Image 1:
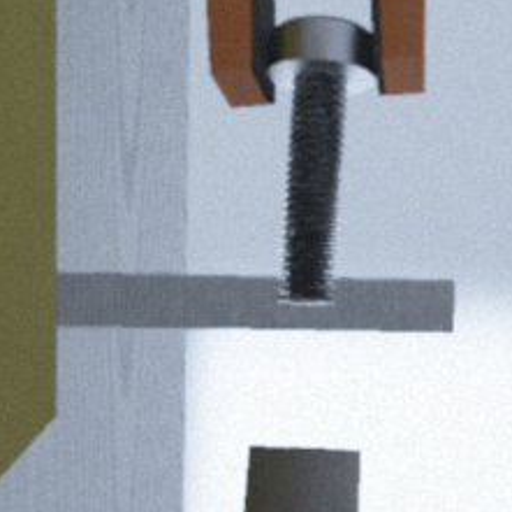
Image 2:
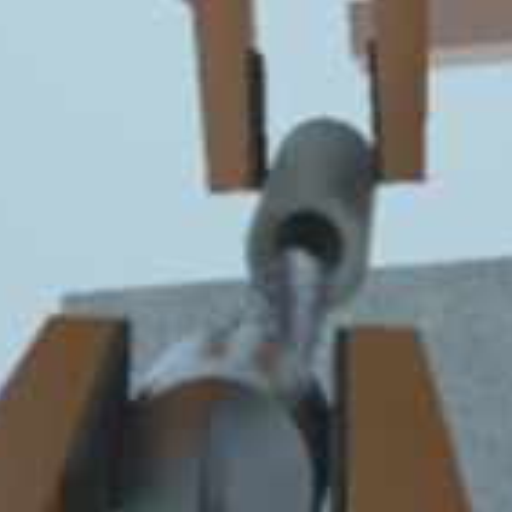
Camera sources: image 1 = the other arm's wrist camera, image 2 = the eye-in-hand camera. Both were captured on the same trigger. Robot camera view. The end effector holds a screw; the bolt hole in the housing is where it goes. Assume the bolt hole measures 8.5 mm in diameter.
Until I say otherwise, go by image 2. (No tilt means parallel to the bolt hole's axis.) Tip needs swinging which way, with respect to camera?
Toward the camera.

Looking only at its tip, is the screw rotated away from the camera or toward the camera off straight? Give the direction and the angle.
Away from the camera, 7°

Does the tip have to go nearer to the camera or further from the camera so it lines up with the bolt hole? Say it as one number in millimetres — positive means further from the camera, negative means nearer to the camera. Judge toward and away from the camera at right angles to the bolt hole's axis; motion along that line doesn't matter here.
4.4

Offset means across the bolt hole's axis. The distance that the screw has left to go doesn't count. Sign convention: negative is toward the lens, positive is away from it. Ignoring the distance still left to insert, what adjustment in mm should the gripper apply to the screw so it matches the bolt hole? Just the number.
4.4
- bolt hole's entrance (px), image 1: (305, 447)
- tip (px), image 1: (305, 303)
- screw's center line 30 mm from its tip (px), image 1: (320, 84)
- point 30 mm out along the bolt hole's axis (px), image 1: (318, 220)
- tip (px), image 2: (293, 290)
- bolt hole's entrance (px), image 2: (306, 252)
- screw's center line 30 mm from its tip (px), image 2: (234, 431)
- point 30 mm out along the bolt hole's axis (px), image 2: (271, 408)
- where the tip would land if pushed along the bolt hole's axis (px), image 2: (310, 215)
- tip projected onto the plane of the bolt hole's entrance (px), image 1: (296, 447)
